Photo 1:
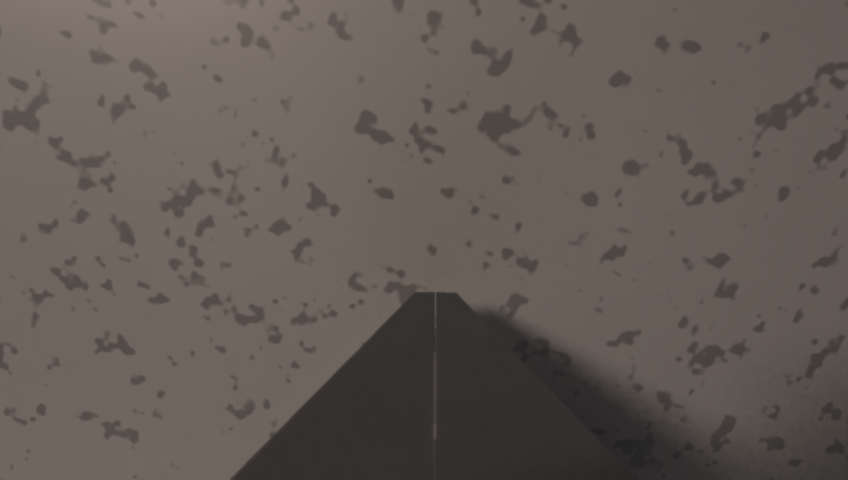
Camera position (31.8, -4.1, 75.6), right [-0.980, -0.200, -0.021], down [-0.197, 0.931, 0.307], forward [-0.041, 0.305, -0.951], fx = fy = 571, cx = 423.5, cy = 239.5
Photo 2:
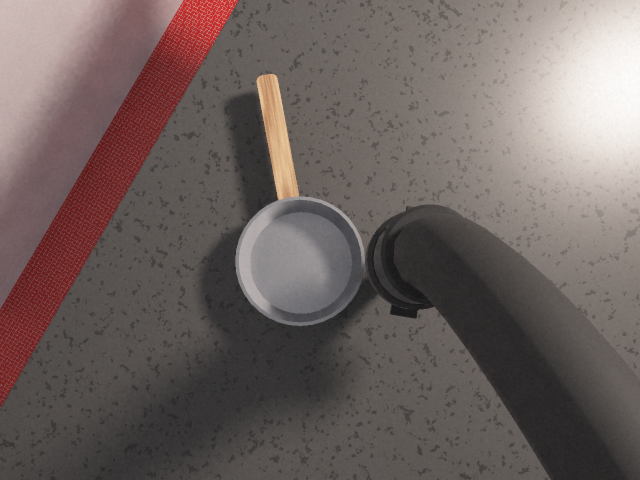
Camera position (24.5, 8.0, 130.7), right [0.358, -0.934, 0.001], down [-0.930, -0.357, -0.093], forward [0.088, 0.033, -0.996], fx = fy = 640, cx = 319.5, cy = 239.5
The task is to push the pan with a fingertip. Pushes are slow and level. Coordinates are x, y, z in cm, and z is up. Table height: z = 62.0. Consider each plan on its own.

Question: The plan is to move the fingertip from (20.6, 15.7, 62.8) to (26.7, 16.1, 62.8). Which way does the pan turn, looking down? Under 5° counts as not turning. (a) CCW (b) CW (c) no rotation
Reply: b

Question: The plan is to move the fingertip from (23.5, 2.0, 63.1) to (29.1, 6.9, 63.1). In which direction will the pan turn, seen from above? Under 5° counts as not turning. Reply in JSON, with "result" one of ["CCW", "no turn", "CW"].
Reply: {"result": "CCW"}

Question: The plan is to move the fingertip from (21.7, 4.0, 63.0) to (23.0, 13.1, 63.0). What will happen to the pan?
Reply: It slides, and turns clockwise by about 40° (seen from above).

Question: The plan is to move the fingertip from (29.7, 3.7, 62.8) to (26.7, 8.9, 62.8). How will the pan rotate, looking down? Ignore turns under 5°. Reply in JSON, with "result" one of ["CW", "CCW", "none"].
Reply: {"result": "CW"}

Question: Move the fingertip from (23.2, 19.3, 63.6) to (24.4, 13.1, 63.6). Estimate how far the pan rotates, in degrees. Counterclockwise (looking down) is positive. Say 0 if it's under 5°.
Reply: 18
